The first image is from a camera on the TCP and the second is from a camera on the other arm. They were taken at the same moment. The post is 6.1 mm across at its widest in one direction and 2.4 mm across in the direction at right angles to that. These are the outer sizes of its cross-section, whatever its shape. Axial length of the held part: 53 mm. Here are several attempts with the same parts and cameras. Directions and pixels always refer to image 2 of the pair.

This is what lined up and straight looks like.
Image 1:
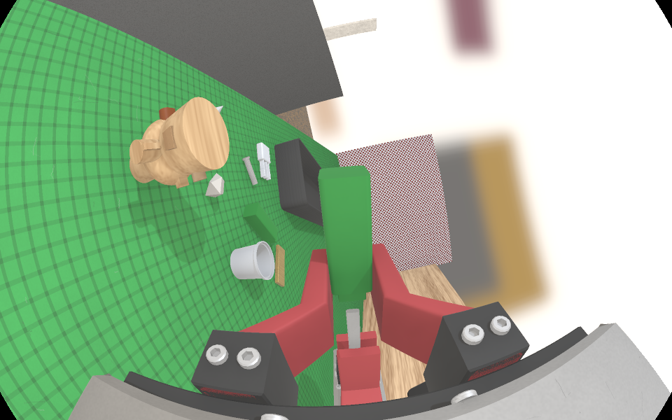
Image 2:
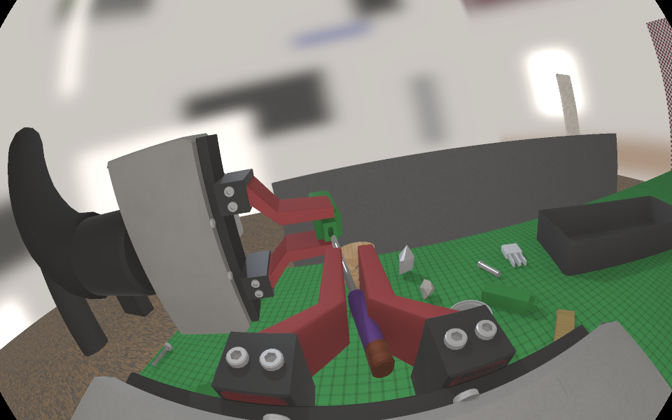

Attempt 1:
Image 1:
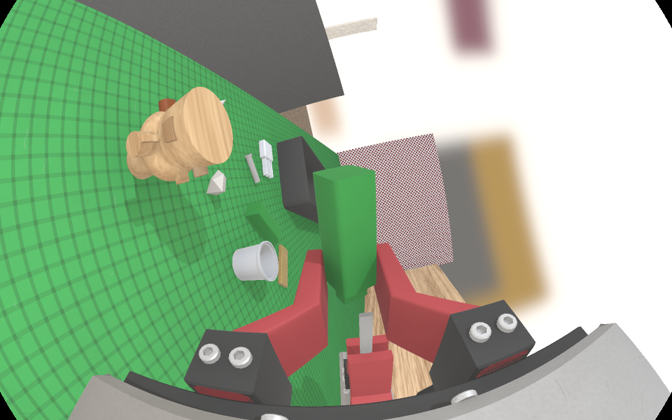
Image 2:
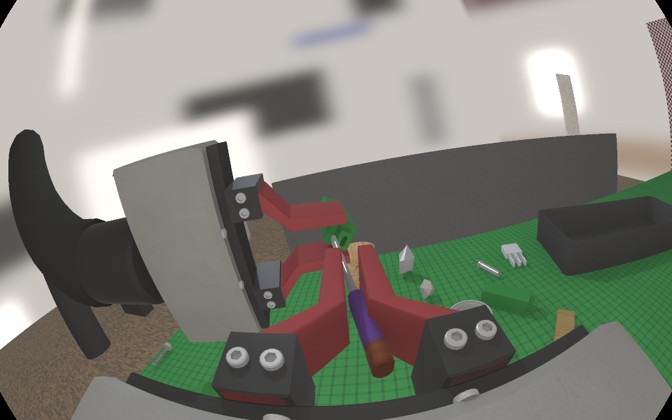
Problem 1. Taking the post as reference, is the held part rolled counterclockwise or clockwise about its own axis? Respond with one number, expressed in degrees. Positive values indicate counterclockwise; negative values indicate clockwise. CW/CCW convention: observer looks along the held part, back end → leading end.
29
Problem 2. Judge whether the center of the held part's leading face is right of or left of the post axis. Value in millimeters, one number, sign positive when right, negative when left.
5
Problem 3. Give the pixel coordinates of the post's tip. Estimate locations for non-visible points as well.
[333, 240]

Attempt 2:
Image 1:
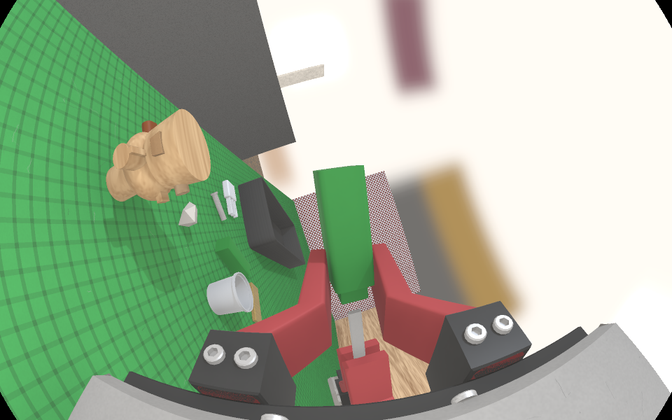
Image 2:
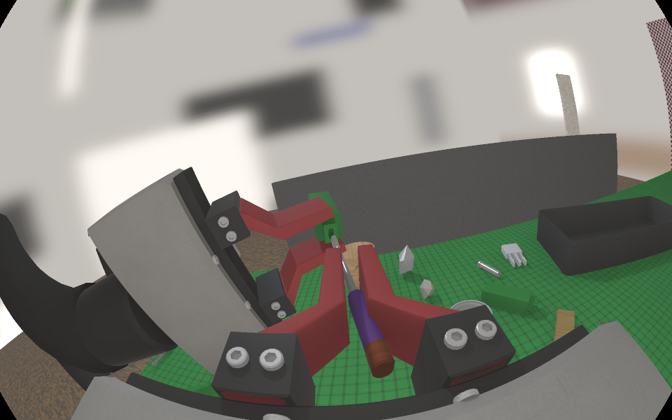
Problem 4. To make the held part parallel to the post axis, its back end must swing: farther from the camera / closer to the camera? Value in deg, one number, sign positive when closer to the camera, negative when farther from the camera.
0
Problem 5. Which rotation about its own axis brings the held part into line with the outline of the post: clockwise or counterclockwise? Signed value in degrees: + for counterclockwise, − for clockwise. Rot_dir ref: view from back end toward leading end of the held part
0
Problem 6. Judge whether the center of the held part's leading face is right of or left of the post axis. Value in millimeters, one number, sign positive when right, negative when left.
0
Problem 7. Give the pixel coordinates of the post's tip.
[333, 240]

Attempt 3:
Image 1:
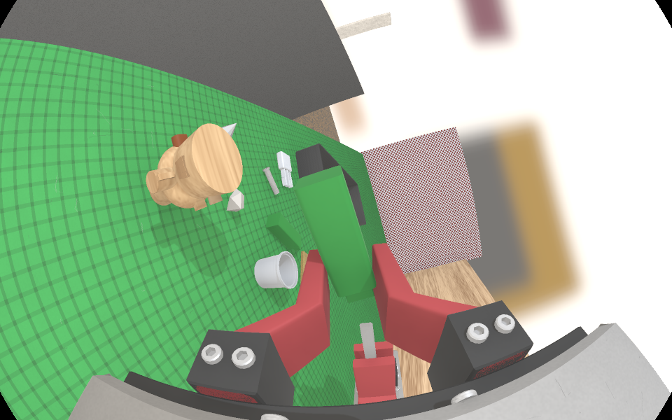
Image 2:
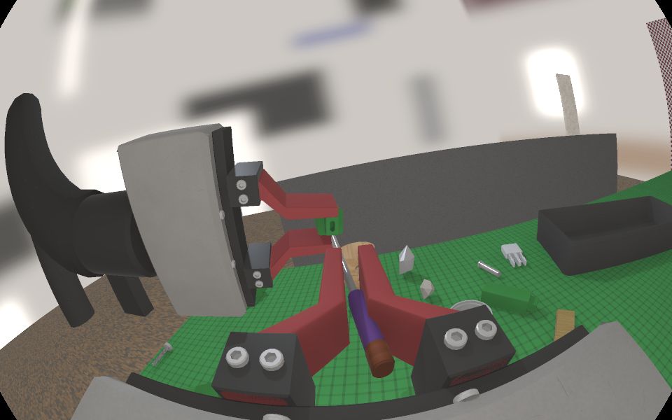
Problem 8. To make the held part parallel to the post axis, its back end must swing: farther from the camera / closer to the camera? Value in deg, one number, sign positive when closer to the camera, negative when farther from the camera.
8
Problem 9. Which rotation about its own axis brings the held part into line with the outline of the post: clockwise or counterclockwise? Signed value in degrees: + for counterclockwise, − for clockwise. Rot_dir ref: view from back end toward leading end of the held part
-6
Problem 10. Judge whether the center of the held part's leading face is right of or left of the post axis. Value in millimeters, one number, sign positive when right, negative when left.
2
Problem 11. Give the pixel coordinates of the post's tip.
[333, 240]

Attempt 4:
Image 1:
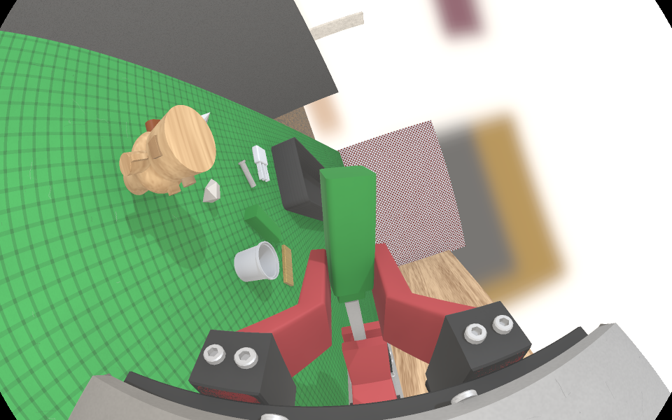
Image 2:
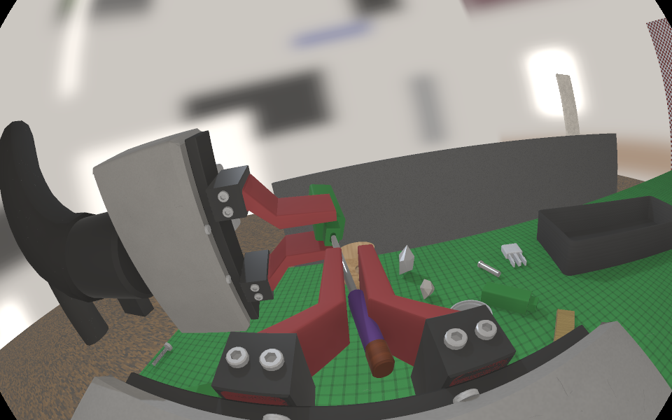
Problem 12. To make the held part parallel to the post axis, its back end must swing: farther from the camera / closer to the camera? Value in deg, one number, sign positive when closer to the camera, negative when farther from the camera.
-8
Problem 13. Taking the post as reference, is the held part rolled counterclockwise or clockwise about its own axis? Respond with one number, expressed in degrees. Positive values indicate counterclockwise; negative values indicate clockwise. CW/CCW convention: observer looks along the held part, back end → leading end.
11
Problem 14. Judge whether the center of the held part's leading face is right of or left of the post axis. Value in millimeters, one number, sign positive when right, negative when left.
0
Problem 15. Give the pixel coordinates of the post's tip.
[333, 240]
